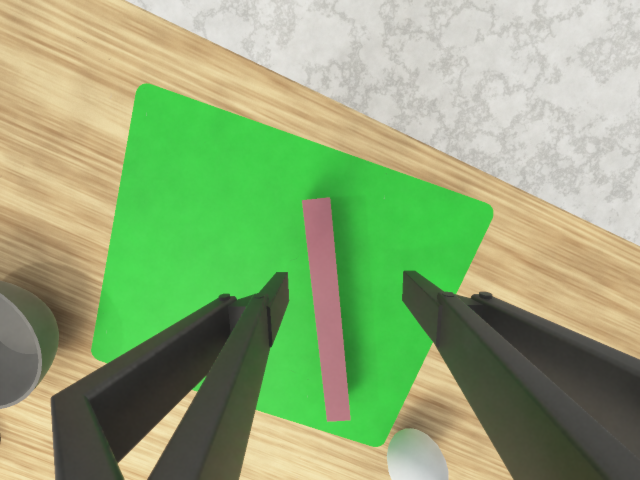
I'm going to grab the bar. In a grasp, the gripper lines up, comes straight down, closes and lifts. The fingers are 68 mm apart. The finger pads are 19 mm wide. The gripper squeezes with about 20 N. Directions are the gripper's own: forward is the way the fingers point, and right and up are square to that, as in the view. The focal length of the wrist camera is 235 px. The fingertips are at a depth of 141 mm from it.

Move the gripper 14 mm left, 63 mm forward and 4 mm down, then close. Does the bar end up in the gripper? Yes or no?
Yes
